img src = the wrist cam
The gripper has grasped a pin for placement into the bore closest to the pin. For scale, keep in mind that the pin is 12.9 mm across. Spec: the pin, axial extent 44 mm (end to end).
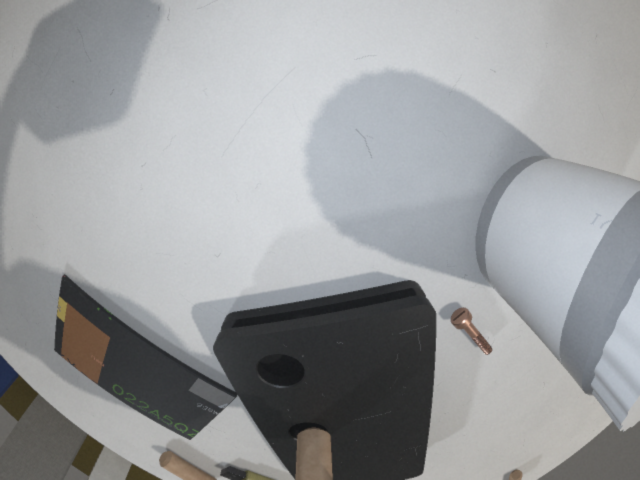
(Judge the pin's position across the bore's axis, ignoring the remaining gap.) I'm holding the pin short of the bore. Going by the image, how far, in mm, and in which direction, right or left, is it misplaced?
2.3 mm, right

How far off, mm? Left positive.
-2.3 mm

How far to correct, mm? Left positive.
2.3 mm
